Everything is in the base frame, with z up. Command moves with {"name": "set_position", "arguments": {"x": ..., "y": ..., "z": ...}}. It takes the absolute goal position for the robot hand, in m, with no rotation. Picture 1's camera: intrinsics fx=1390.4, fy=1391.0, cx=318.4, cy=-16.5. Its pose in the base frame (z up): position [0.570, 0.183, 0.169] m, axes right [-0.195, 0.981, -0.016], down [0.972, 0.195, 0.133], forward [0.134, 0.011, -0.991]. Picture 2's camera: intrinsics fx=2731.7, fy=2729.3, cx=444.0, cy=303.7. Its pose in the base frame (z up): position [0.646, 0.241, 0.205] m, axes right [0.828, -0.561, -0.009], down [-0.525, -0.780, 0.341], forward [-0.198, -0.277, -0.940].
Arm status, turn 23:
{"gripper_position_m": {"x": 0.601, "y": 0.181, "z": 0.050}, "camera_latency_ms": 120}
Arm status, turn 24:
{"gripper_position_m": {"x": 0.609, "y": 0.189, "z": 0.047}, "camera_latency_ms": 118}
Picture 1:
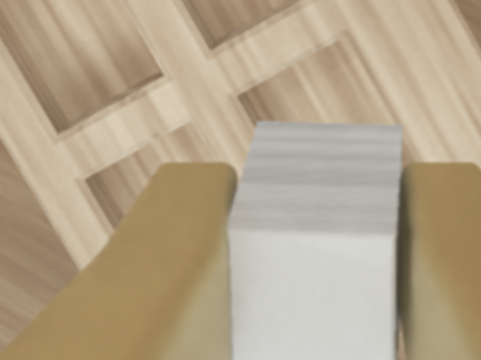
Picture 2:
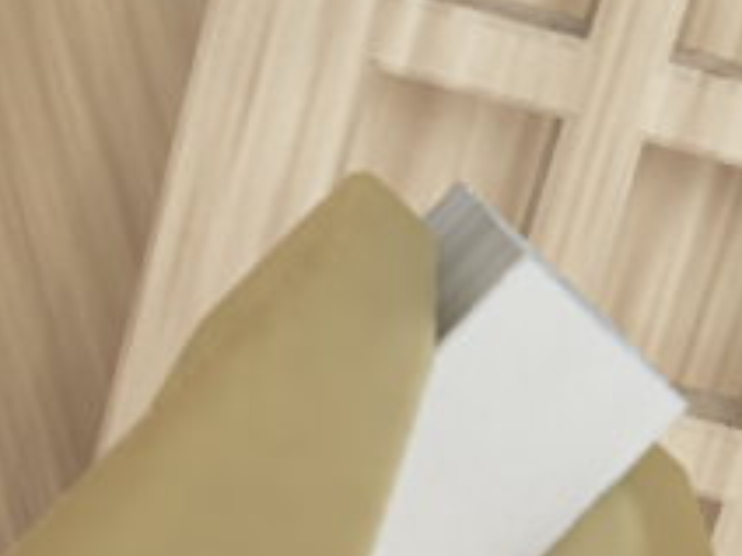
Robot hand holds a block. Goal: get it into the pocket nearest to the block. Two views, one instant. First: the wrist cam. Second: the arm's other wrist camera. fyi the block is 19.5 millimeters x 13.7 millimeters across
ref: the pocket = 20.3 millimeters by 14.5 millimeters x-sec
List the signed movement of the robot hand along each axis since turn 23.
{"x": 0.008, "y": 0.008, "z": -0.003}
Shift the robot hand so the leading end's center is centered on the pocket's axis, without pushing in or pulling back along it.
{"name": "set_position", "arguments": {"x": 0.609, "y": 0.189, "z": 0.047}}
